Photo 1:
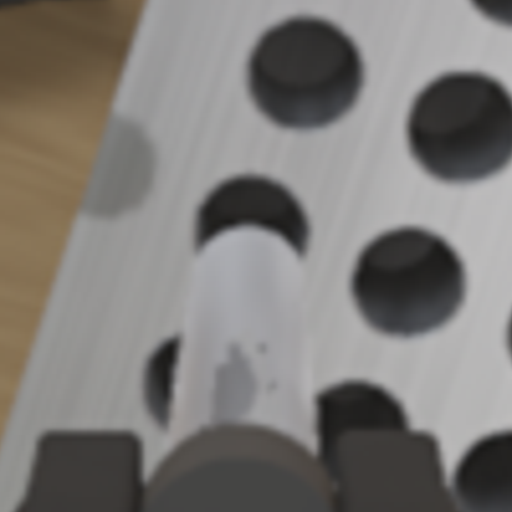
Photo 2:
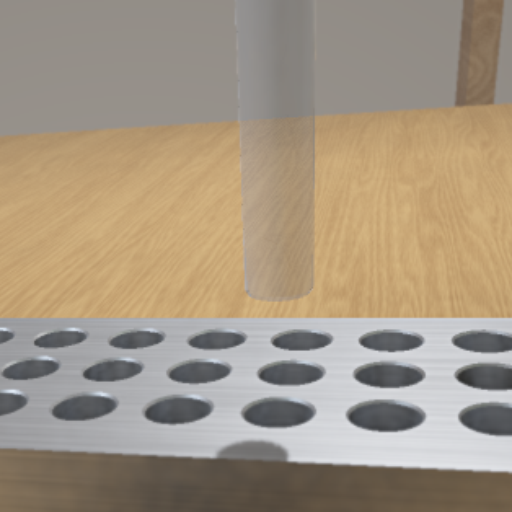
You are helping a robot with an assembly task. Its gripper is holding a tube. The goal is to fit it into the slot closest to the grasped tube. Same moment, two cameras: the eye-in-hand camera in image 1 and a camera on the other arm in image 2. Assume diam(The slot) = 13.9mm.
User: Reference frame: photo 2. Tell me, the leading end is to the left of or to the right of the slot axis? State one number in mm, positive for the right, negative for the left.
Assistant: +0.5

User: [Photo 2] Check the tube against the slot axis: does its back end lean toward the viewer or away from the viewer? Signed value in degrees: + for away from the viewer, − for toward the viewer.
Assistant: 0.0
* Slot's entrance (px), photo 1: [250, 232]
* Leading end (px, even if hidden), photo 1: [247, 281]
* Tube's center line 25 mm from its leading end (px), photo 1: [245, 338]
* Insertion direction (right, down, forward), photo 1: [-0.07, -0.17, 0.98]
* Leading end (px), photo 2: [279, 291]
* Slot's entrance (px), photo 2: [278, 411]
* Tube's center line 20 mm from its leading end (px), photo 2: [277, 179]
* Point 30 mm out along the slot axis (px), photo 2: [276, 262]
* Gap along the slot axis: 24.5 mm
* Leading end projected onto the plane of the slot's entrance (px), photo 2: [280, 411]
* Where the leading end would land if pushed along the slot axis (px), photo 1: [249, 235]
